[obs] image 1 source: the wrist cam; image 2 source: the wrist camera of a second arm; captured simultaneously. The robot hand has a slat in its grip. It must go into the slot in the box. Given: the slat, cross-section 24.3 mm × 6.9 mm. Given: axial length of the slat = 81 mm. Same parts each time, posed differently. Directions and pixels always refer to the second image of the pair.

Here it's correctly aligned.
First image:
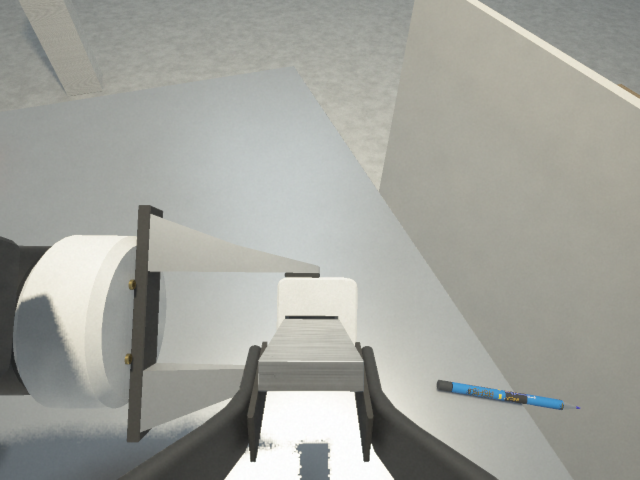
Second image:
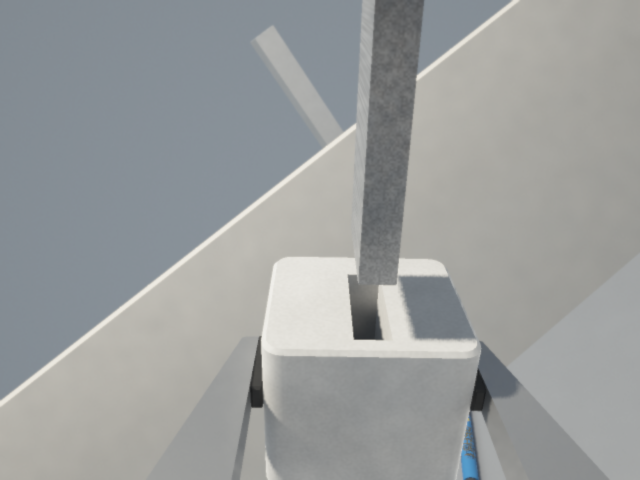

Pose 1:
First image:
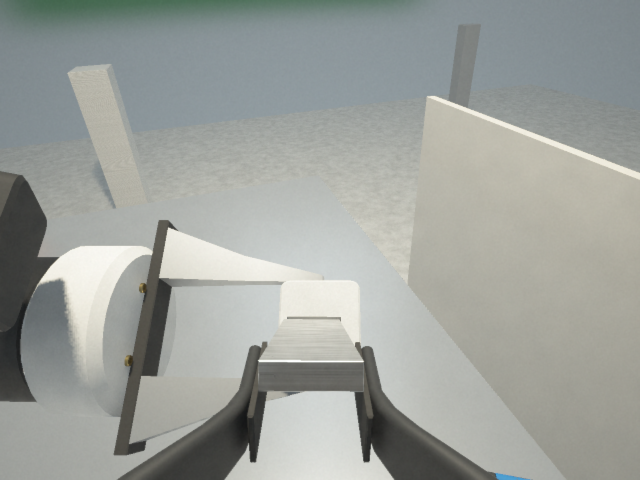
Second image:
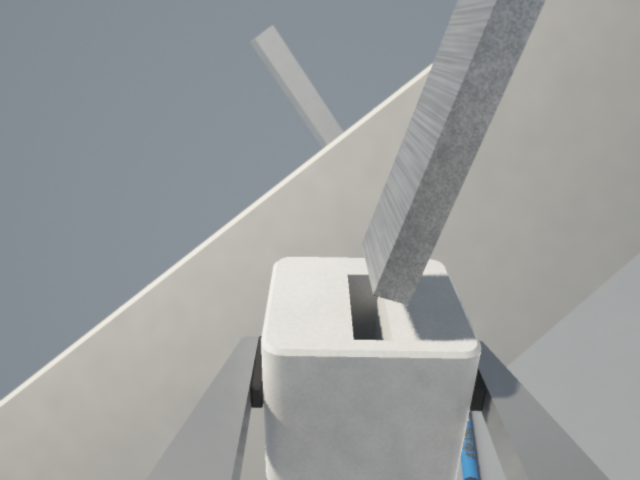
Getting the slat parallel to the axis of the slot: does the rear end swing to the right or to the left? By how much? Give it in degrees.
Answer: Left, 17°
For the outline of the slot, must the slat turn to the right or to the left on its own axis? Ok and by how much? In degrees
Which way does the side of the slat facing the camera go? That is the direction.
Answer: 0°
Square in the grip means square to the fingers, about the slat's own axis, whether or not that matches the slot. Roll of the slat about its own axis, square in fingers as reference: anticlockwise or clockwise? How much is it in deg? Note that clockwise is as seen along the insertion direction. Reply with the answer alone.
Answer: 0°
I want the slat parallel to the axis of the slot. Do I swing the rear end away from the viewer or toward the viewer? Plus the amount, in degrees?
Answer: Toward, 7°
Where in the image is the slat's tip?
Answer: [382, 272]
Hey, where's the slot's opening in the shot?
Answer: [367, 304]

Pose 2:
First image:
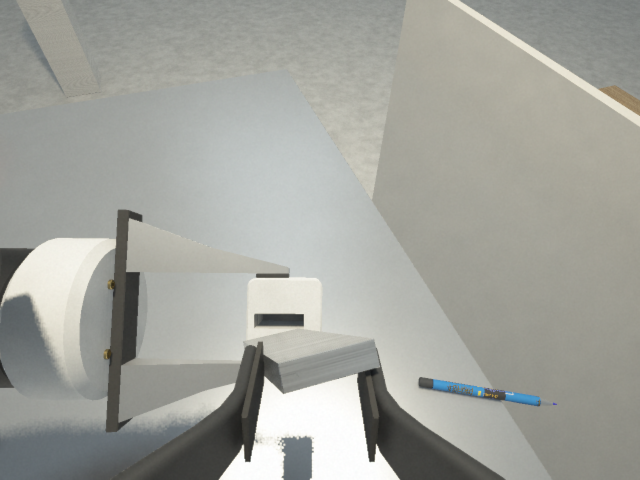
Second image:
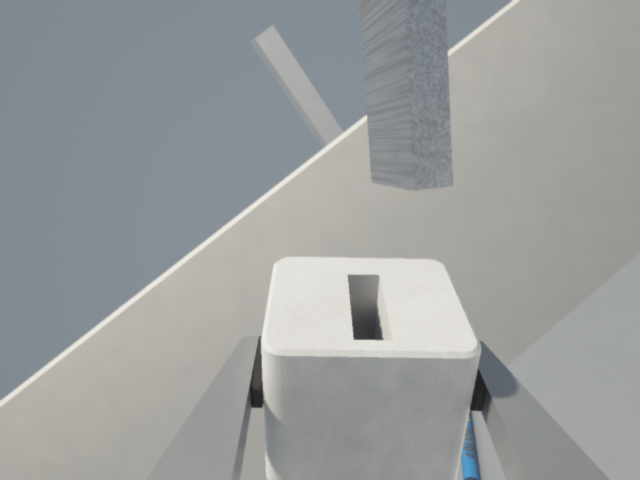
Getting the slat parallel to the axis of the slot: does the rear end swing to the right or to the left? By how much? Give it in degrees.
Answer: Right, 8°
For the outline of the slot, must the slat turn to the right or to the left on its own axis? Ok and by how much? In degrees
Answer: Left, 12°
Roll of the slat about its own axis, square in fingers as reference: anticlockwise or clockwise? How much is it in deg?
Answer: Anticlockwise, 12°
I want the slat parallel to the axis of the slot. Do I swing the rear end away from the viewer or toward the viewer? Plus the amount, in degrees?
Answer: Toward, 14°
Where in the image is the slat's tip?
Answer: [407, 184]
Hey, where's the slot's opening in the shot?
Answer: [367, 304]

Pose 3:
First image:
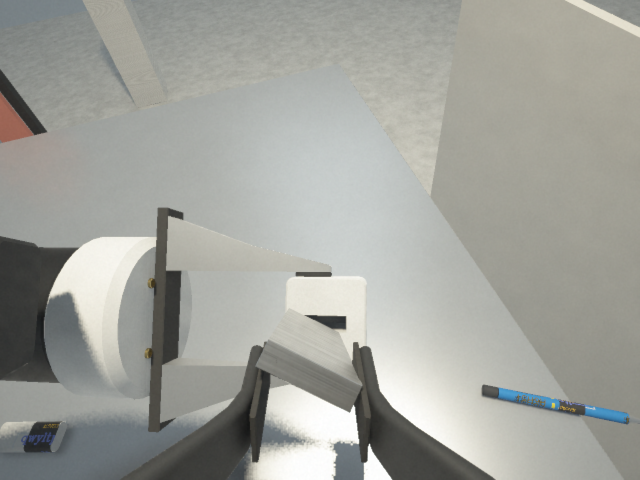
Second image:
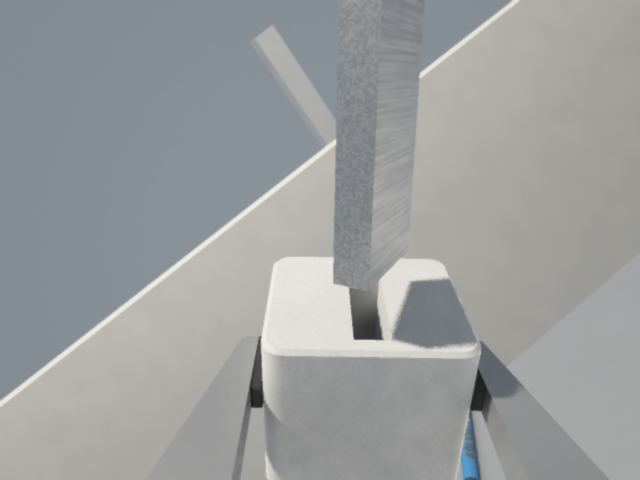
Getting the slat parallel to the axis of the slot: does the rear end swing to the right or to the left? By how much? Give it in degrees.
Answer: Right, 1°
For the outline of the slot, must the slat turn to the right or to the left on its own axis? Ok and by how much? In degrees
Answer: Right, 25°
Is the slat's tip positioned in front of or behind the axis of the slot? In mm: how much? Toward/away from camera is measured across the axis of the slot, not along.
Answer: In front, 2.6 mm
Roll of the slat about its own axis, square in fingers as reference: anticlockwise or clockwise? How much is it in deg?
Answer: Clockwise, 25°
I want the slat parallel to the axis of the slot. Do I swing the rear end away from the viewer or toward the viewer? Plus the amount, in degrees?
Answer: Toward, 8°
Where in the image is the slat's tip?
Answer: [373, 266]
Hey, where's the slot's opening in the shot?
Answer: [367, 304]

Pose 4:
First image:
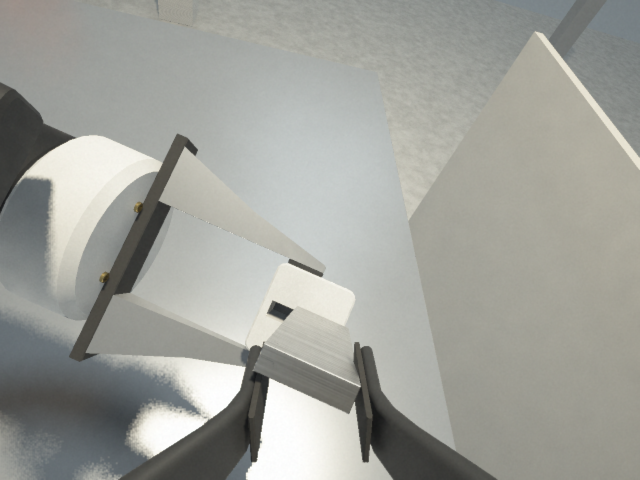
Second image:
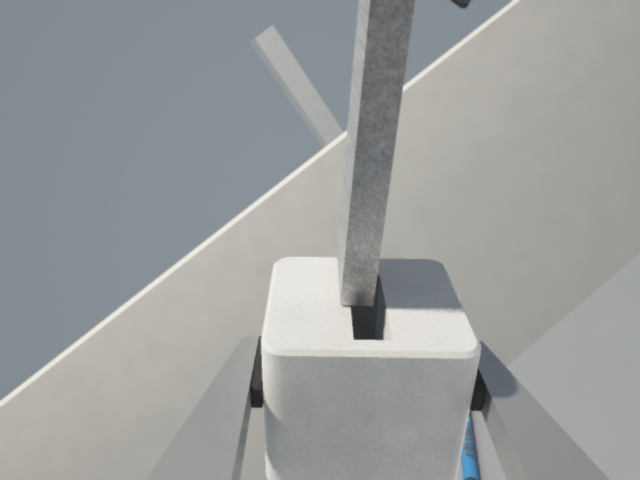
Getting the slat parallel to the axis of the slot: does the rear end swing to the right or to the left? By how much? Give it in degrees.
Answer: Left, 3°
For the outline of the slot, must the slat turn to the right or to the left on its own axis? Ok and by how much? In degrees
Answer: 0°
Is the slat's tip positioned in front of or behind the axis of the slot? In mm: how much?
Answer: Behind, 10.5 mm
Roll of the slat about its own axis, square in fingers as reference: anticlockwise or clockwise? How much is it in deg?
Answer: Clockwise, 23°
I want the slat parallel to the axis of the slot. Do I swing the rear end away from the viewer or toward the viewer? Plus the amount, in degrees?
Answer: Away, 2°
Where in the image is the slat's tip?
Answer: [353, 274]
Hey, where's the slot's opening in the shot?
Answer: [367, 304]
